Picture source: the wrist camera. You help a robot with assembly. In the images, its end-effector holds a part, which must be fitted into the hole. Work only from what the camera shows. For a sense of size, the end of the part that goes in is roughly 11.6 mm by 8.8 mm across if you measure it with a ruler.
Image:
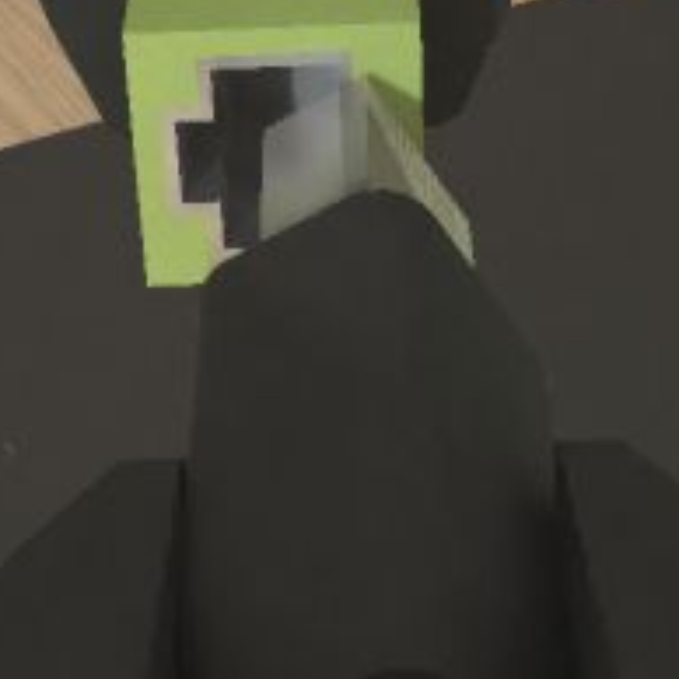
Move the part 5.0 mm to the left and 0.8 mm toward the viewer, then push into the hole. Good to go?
No. Twist the part 29.3 degrees clockwise, as seen from its tail end. Then make that move, and guide it straight in.
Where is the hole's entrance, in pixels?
(279, 158)
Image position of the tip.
(367, 174)
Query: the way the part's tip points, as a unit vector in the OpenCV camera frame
[-0.03, -0.46, 0.89]
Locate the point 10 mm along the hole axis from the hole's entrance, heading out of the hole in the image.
(277, 261)
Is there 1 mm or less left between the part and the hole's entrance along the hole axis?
yes
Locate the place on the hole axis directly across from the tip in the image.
(279, 164)
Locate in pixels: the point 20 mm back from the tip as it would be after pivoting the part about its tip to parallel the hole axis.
(378, 403)
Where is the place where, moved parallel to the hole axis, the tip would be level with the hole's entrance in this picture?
(367, 168)
